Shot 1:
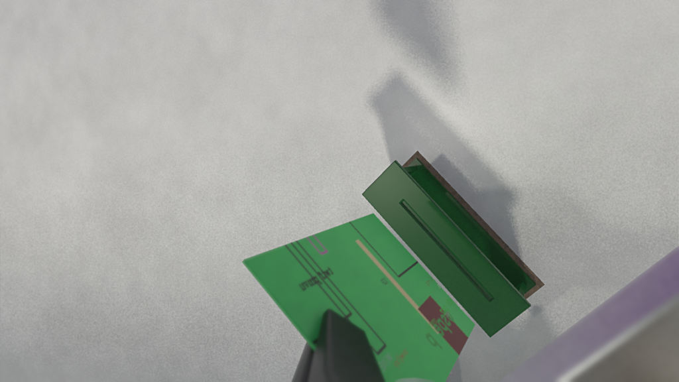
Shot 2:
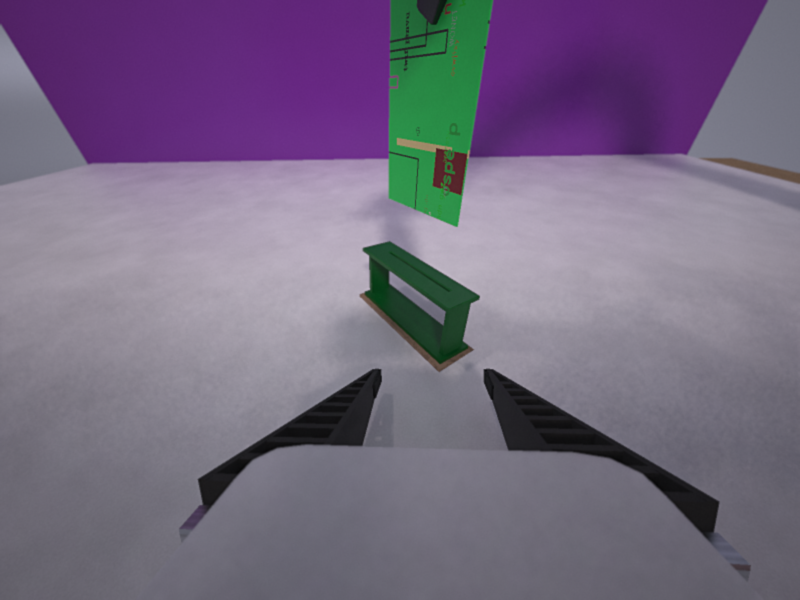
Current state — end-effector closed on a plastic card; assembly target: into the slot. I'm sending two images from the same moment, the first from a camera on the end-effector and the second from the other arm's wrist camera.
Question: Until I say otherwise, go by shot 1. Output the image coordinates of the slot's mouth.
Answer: (445, 249)

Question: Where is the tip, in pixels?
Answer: (422, 267)

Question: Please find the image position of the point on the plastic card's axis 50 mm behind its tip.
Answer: (375, 306)

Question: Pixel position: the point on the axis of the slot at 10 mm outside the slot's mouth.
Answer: (439, 253)

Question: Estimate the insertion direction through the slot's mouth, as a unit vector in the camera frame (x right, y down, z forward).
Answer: [0.40, -0.09, 0.91]

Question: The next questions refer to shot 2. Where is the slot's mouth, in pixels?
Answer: (416, 269)

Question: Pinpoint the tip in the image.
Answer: (418, 211)

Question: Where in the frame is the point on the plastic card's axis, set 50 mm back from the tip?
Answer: (427, 89)

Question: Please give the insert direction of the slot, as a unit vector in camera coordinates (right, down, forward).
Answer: [-0.04, 0.82, 0.56]

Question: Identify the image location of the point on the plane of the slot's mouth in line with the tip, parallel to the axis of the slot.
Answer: (414, 269)

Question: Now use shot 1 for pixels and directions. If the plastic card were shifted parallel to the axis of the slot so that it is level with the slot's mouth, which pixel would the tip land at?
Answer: (442, 250)

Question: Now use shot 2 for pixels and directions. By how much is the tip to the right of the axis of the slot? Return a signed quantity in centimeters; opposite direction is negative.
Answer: -0.12

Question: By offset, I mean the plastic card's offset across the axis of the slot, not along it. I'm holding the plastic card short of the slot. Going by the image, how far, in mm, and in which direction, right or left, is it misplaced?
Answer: 1.2 mm, left

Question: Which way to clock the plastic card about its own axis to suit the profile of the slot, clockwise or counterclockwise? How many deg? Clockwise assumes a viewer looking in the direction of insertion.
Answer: clockwise, 1°

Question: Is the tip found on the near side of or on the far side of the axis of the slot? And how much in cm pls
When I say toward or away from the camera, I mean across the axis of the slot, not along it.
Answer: near side, 0.05 cm

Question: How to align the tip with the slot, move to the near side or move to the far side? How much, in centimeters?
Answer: far side, 0.05 cm
